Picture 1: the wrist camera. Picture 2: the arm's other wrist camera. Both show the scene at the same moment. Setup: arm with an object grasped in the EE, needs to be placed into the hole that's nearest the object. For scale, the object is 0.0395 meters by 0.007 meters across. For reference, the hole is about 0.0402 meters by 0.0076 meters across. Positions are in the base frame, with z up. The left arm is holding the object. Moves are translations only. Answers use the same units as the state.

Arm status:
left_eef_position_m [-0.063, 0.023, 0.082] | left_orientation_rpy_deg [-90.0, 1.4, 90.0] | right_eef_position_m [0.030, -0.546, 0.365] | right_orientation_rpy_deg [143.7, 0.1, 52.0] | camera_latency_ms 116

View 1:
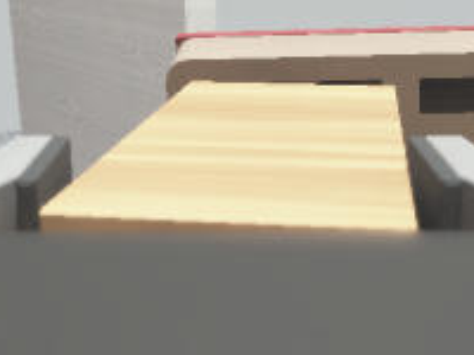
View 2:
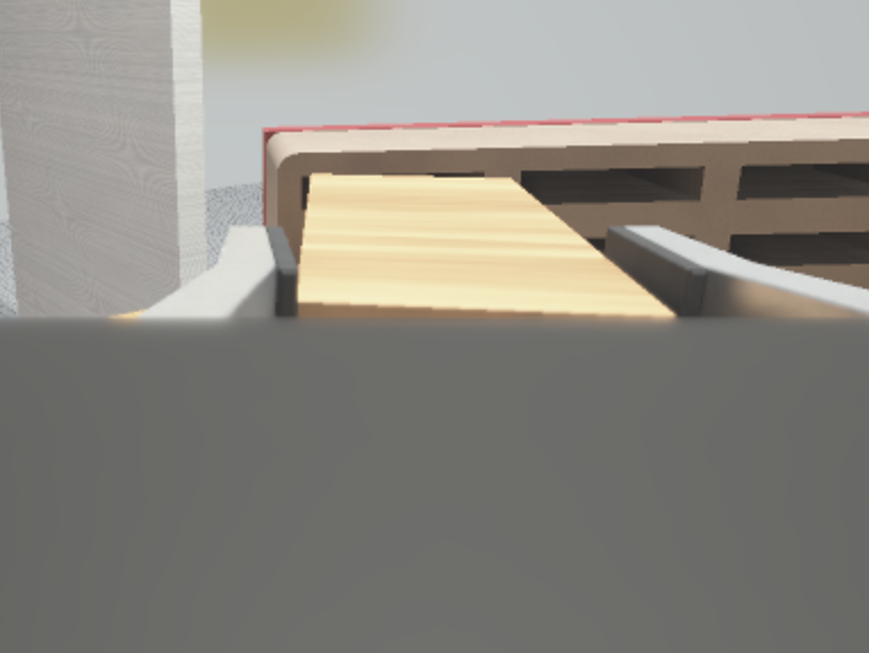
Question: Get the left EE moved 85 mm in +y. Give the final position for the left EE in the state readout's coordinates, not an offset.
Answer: [-0.063, 0.108, 0.082]
